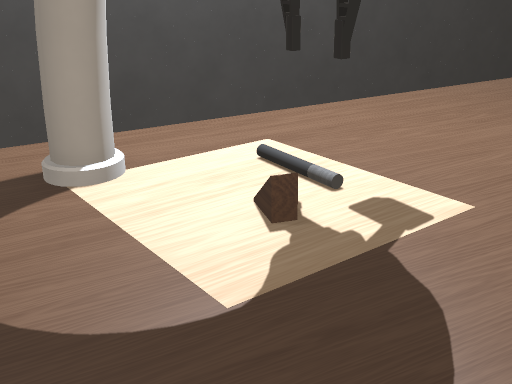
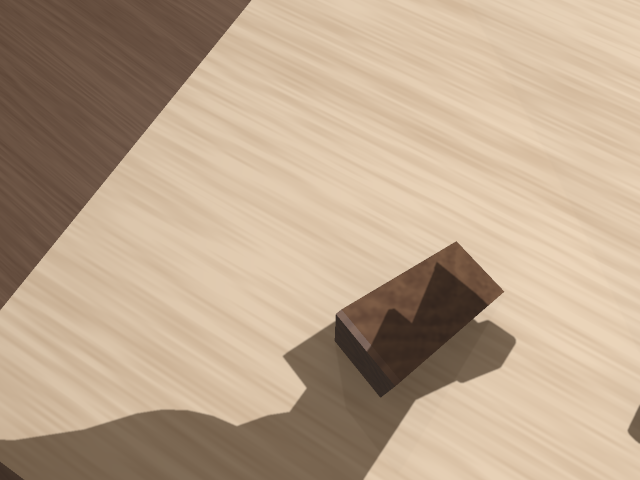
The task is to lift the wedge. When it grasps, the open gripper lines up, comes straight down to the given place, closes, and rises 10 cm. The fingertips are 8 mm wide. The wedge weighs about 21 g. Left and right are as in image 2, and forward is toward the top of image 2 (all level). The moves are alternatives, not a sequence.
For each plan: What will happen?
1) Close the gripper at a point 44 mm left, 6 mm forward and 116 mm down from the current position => It slips out as the fingers close.
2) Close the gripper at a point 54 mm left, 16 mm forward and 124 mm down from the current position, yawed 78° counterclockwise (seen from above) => It's held firmly, and lifts cleanly.
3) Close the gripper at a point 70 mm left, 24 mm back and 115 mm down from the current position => A finger hits the wedge on the way in.
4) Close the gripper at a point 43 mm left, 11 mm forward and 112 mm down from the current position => A finger catches its edge, and pushes it aside.
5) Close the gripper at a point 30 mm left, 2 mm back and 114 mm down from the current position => The fingers miss it, and close on air.
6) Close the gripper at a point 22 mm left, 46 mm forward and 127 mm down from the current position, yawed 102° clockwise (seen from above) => The fingers miss it, and close on air.
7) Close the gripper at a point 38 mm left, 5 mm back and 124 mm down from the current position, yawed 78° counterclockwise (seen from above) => A finger hits the wedge on the way in.
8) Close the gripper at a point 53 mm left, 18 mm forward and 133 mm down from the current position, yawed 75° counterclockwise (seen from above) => It's held firmly, and lifts cleanly.
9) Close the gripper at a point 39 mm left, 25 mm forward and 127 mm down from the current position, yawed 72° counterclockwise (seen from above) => It's held firmly, and lifts cleanly.
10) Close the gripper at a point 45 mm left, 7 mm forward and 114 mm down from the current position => It slips out as the fingers close.
